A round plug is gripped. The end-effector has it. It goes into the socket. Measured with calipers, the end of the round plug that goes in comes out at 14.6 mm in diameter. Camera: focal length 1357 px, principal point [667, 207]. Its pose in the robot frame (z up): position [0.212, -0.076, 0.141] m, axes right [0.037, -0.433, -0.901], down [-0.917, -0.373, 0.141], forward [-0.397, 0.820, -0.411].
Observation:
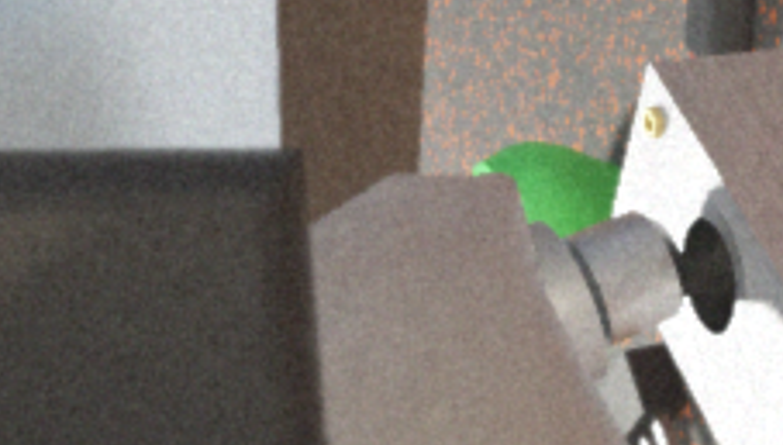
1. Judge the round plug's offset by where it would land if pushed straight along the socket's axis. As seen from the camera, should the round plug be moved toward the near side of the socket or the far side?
near
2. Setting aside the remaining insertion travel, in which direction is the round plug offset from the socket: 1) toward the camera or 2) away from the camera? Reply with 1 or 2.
2
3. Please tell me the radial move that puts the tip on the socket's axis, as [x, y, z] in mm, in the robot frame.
[-1.0, -4.9, 0.0]
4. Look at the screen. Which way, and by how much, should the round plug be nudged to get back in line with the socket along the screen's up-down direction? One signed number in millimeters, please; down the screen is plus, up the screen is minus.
+3.2 mm
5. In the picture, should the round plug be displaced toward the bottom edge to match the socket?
Yes
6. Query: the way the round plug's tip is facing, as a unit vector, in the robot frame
[0.22, 0.04, -0.97]
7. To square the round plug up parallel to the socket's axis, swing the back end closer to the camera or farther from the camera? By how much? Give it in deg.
closer, 4.3°
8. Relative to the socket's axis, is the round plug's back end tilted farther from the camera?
yes
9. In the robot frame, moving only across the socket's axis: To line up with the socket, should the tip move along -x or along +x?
-x
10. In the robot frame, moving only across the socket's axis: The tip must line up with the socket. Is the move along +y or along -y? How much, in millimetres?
-y, 4.9 mm
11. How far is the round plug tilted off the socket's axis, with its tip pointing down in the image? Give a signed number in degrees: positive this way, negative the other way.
-12.4
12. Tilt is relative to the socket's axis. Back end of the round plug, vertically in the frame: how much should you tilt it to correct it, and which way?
12.4°, up
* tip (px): [667, 257]
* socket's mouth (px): [708, 276]
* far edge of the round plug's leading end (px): [654, 259]
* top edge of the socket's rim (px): [697, 217]
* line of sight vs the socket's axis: 64.5°
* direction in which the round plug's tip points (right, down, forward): [0.87, -0.36, 0.34]
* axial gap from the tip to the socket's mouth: 3.2 mm
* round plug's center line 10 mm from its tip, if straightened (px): [594, 270]
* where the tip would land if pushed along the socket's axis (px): [690, 253]
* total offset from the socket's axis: 5.0 mm
